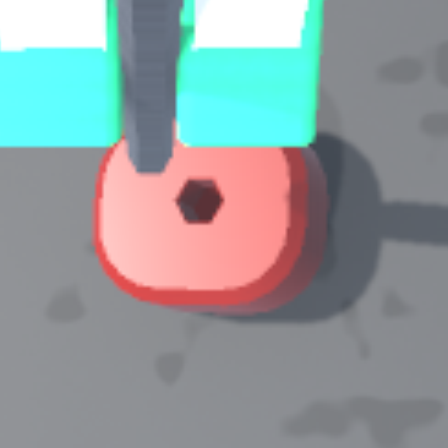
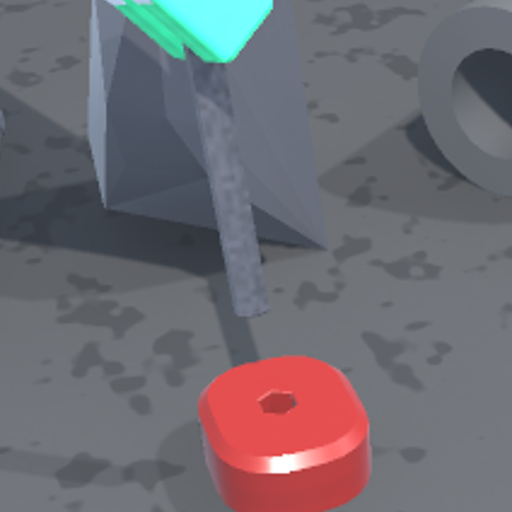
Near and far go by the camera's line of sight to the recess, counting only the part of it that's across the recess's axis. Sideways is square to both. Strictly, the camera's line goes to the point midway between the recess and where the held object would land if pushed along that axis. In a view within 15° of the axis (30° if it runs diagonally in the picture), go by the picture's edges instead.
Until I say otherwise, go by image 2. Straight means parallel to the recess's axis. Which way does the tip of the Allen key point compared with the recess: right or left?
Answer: Right

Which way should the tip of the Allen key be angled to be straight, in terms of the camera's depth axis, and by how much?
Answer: Away from the camera, 20.1°

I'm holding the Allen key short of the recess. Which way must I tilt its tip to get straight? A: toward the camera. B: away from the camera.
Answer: B

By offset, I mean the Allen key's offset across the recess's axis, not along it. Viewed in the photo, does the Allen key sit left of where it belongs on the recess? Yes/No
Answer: Yes

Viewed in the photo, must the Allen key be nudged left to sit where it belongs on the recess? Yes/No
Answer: No

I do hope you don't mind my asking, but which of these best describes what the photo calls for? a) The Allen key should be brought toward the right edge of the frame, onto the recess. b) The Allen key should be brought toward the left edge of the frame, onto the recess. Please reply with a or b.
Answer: a
